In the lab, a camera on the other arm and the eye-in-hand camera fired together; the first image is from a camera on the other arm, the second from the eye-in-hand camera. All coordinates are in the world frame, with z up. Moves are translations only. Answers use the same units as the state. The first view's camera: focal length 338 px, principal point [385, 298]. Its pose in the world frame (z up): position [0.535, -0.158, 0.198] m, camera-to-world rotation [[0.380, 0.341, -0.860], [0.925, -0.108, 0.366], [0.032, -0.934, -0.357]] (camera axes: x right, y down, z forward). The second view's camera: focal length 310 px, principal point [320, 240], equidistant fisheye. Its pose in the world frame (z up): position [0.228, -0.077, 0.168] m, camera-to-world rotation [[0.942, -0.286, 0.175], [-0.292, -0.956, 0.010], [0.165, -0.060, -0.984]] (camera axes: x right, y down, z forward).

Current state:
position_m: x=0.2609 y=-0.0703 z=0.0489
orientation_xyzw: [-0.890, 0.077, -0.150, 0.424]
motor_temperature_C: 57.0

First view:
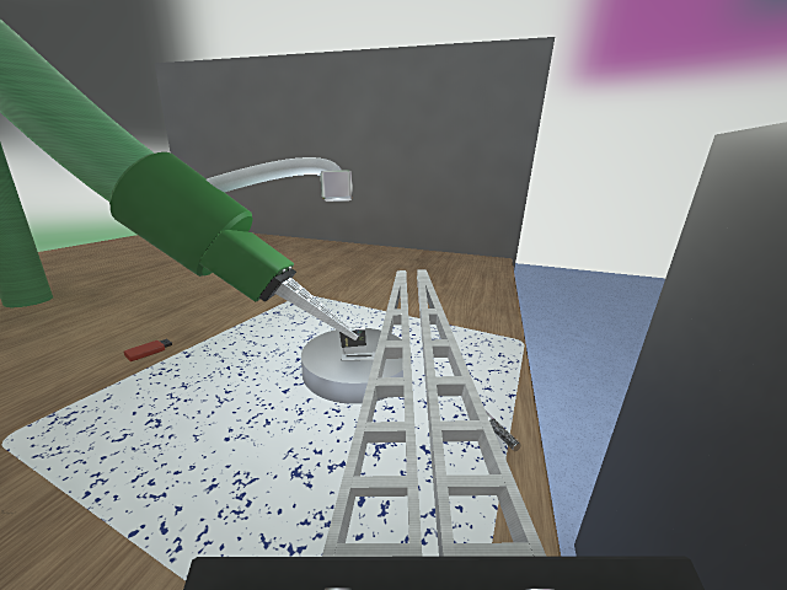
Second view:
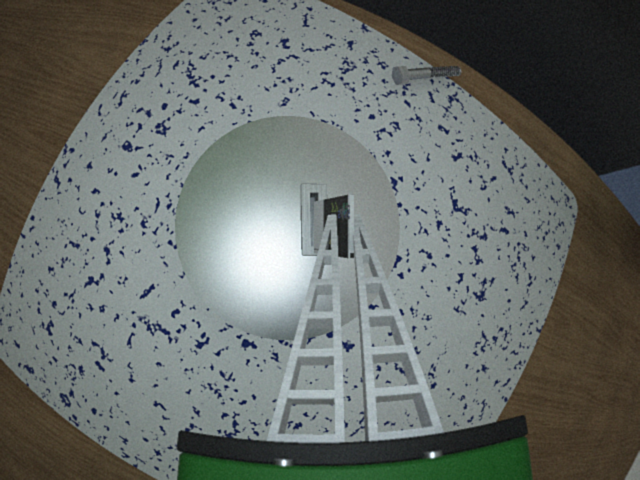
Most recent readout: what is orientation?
[-0.890, 0.077, -0.150, 0.424]
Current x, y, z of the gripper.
x=0.2609 y=-0.0703 z=0.0489
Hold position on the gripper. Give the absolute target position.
x=0.2609 y=-0.0703 z=0.0489
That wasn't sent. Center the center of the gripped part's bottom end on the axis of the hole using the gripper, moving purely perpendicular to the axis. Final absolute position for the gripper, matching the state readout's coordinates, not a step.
x=0.2622 y=-0.0661 z=0.0489
